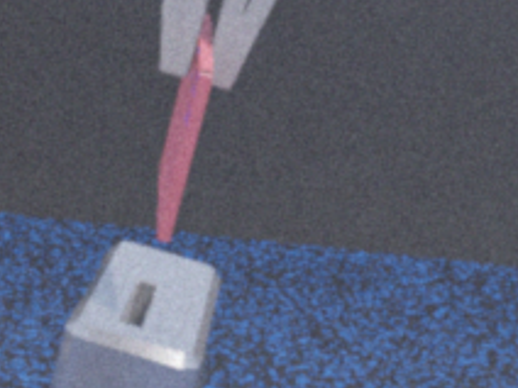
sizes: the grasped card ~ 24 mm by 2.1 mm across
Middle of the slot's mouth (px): (140, 301)
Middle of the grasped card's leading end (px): (163, 204)
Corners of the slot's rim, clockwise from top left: (139, 279), (158, 284), (141, 327), (120, 321)
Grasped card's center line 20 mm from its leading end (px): (189, 106)
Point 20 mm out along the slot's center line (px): (167, 204)
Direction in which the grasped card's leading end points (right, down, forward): [-0.18, 0.79, 0.59]
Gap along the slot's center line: 21.8 mm
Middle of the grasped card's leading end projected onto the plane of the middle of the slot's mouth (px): (133, 313)
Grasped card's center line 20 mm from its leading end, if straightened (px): (194, 97)
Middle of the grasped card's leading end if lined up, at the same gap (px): (170, 195)
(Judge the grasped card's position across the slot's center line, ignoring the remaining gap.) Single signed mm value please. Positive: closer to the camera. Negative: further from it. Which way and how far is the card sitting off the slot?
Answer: 7.4
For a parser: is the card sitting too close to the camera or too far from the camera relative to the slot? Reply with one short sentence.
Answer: It is too close to the camera.
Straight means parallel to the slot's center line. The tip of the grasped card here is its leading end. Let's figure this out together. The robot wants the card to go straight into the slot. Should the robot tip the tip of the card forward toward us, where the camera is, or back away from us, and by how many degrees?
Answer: Forward toward us, 16.2 degrees.
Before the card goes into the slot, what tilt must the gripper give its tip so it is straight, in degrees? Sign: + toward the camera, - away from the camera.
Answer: +16.2°
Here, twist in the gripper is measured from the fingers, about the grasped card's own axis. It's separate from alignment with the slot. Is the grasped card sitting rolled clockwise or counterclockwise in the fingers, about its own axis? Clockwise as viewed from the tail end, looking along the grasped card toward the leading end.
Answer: Counterclockwise
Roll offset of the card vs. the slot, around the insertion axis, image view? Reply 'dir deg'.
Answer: ccw 9.8
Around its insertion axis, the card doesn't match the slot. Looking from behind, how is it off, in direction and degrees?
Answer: Counter-clockwise by 9.8°
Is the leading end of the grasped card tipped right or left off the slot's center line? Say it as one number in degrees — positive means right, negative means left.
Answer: 1.1
